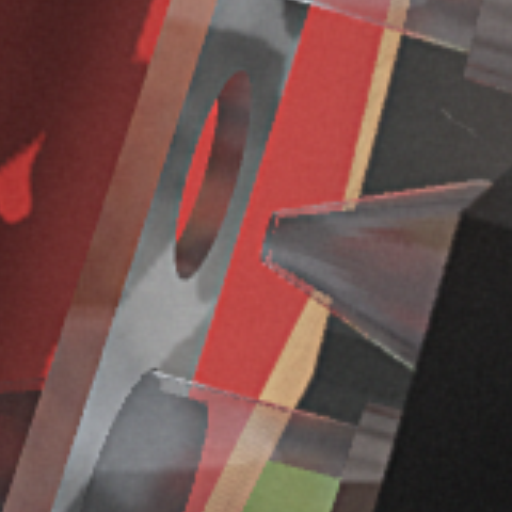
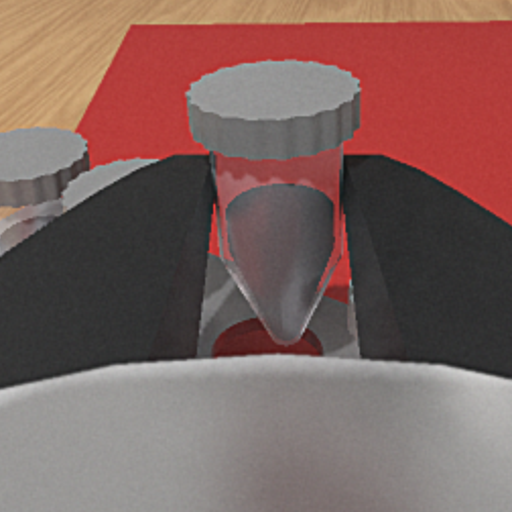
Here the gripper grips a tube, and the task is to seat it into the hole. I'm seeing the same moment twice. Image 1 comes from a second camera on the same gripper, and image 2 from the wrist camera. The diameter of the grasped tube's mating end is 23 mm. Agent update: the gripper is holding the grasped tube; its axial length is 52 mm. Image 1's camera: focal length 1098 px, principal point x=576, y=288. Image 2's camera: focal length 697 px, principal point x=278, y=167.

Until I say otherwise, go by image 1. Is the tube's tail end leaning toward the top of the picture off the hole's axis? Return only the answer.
yes
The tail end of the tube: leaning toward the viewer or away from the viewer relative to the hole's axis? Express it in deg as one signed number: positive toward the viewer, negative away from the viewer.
0
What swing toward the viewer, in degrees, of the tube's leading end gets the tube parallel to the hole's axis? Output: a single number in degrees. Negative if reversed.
0
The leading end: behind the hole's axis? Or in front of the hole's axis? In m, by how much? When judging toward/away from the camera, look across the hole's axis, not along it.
0.0009 m in front
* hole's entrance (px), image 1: x=215, y=176
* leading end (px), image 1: x=268, y=237
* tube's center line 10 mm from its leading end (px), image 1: x=360, y=258
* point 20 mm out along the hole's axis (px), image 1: x=394, y=228
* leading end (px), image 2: x=286, y=335
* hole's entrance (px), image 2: x=267, y=353
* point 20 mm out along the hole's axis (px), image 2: x=266, y=274
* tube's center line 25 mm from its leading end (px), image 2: x=280, y=226
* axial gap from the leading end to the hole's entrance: 0.0074 m
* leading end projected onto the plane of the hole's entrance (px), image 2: x=286, y=363
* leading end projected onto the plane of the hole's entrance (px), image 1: x=201, y=217
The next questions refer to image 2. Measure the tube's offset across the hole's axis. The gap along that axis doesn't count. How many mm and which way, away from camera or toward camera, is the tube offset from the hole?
2.9 mm toward the camera.
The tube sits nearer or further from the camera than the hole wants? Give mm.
Nearer, 2.9 mm.
